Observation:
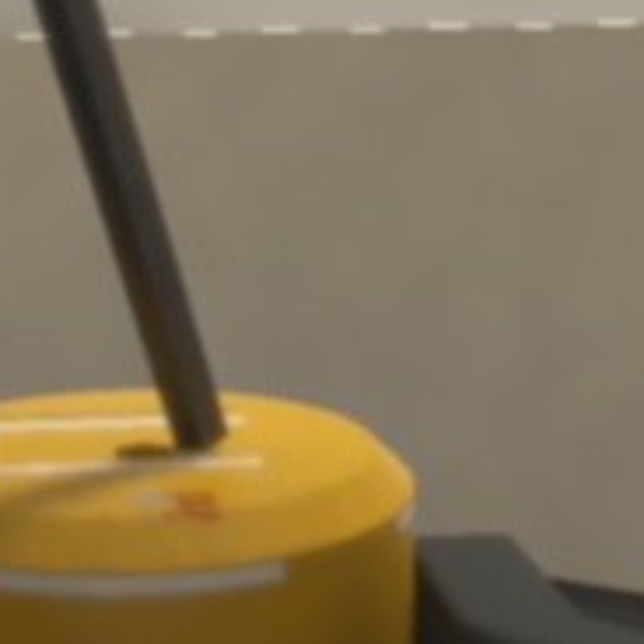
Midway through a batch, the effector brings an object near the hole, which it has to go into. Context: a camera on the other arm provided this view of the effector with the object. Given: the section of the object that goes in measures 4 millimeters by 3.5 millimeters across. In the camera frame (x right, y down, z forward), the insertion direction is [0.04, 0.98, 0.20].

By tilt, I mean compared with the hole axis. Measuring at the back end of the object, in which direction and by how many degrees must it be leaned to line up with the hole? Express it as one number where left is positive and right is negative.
-14°

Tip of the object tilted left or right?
Right
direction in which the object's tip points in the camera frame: [0.30, 0.87, 0.39]
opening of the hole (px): [145, 451]
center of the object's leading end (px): [201, 438]

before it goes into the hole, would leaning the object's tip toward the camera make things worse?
no

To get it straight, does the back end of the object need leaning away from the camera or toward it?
Away from the camera
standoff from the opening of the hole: 0.7 mm
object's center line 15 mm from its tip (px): [135, 226]
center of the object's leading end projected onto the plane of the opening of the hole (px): [202, 449]
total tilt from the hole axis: 20°
